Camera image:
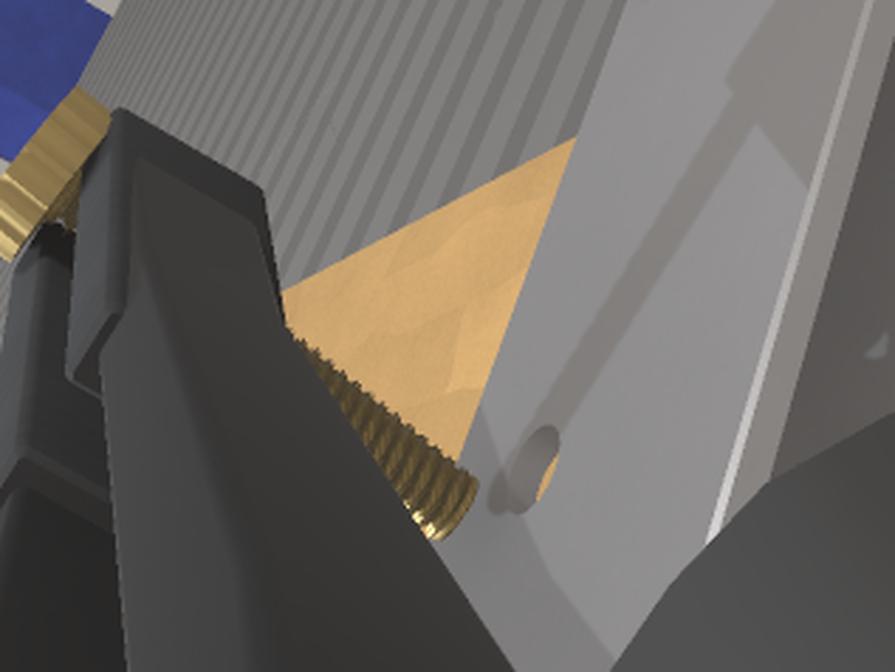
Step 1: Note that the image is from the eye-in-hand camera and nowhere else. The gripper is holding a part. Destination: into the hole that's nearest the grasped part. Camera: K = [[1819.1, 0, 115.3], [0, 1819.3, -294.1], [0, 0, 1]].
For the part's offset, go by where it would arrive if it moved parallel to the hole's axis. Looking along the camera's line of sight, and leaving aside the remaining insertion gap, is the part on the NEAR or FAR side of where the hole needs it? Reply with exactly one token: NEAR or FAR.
FAR

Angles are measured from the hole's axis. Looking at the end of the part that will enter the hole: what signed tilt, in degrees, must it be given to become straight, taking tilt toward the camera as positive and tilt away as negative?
-9°

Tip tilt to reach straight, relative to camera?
9° away from the camera.

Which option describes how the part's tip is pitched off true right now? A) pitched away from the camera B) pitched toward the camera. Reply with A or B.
B

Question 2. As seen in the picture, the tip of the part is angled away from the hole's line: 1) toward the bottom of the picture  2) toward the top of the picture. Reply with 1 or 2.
1

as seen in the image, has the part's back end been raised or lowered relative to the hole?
it's been raised.

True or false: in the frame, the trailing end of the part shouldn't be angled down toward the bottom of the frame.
False

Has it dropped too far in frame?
Yes
